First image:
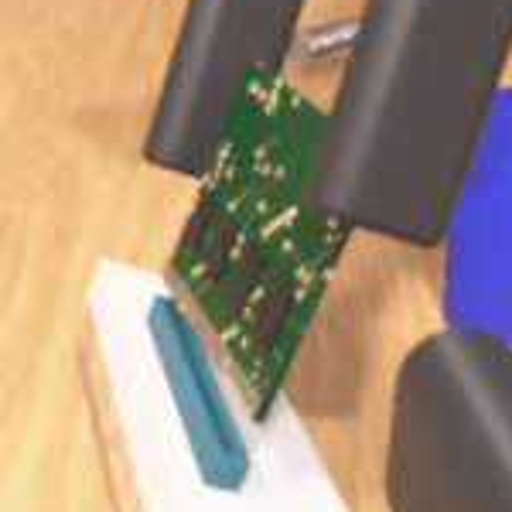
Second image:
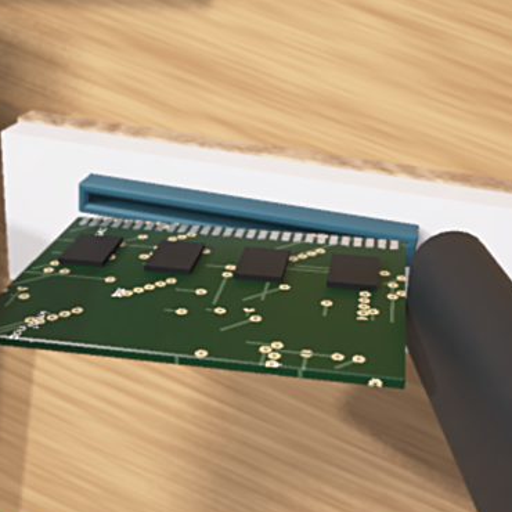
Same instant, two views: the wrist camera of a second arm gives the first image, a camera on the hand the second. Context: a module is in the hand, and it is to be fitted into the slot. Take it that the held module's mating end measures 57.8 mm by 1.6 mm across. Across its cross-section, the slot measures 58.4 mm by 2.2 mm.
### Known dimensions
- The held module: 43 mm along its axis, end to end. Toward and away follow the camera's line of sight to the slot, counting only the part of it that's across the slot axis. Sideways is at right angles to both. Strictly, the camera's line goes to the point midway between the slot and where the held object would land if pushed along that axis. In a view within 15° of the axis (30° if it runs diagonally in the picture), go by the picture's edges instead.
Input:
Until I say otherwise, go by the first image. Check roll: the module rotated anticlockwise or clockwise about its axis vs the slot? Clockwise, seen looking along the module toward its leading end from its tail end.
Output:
Anticlockwise

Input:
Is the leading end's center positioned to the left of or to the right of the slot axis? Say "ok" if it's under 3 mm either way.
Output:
ok

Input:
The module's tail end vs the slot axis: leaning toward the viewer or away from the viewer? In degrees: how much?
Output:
Away, 2°

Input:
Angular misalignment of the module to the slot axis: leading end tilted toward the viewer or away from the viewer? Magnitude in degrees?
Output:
Toward, 2°
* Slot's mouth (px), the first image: (198, 366)
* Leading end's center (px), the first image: (206, 345)
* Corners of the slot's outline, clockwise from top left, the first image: (166, 298), (176, 301), (239, 452), (226, 448)
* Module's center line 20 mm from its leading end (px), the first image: (252, 238)
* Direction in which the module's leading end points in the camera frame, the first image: [-0.35, 0.85, 0.39]
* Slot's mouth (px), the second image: (239, 224)
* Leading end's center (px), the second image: (235, 232)
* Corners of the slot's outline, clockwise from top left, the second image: (88, 194), (403, 245), (400, 256), (88, 205)
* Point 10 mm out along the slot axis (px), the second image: (227, 245)
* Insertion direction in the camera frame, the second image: [0.23, -0.45, 0.86]
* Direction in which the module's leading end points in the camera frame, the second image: [0.20, -0.45, 0.87]
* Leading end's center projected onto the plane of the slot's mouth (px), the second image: (240, 223)
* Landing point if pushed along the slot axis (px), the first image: (197, 366)
